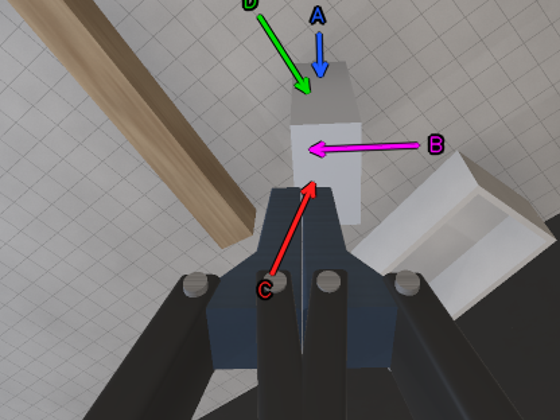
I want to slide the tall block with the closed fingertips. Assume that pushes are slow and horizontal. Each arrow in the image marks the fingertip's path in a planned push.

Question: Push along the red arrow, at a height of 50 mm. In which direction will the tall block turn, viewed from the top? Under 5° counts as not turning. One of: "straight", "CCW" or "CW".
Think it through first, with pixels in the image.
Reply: The push goes from [272, 273] to [312, 184].
In the image, it goes mostly up.
The center of mass is at [323, 136]. Projected to the push's height, it's at [325, 154].
The push's line passes through the center of mass.
Pushing up, through the center of mass, slides it with almost no turn.
Answer: straight
